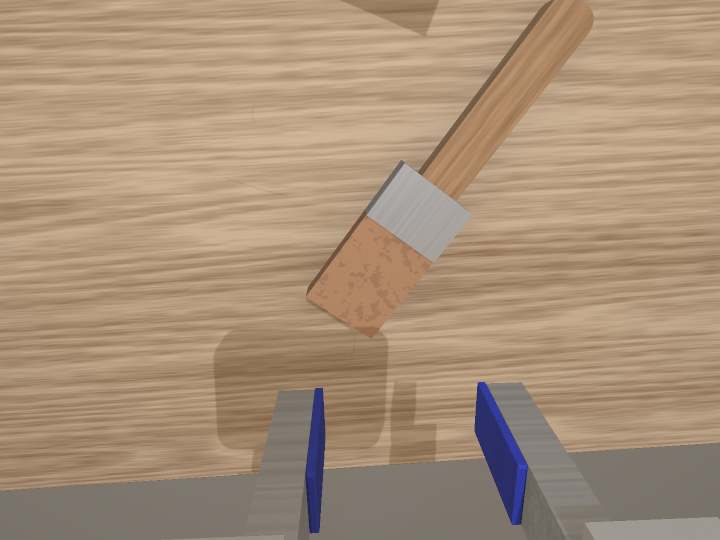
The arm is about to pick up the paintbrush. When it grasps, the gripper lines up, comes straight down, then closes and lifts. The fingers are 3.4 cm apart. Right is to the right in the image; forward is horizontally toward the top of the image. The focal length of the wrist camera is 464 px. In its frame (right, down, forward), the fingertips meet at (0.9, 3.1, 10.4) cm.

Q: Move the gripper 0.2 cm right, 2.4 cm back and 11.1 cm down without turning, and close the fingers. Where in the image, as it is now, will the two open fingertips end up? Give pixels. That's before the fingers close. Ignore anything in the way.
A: (341, 309) and (414, 307)

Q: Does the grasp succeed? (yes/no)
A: no

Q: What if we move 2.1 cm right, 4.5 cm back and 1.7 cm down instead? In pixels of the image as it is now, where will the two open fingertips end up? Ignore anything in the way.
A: (403, 506) and (519, 501)

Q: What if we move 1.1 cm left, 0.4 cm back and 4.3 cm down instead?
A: (294, 338) and (402, 335)

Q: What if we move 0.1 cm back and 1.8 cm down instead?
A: (327, 372) and (456, 367)

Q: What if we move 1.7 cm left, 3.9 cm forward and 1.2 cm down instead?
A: (247, 230) and (401, 225)
